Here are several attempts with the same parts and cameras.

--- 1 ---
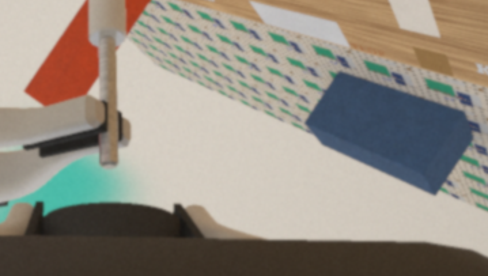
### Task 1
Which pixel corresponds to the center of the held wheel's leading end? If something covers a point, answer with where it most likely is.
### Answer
(109, 220)

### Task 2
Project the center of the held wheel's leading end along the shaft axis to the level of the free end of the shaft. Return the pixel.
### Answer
(109, 167)

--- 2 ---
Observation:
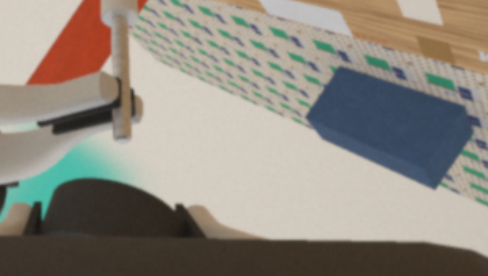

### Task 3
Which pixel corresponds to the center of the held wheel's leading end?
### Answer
(117, 213)

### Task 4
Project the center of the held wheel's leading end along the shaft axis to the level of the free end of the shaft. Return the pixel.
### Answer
(116, 140)

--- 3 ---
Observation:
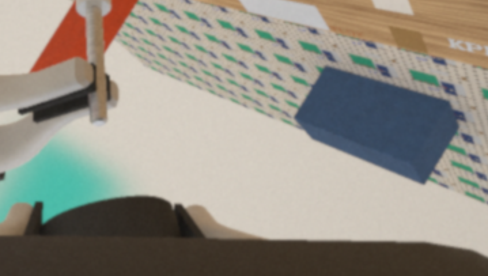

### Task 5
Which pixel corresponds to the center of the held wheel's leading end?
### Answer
(104, 219)

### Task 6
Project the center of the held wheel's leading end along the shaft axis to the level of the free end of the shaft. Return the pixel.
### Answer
(99, 117)
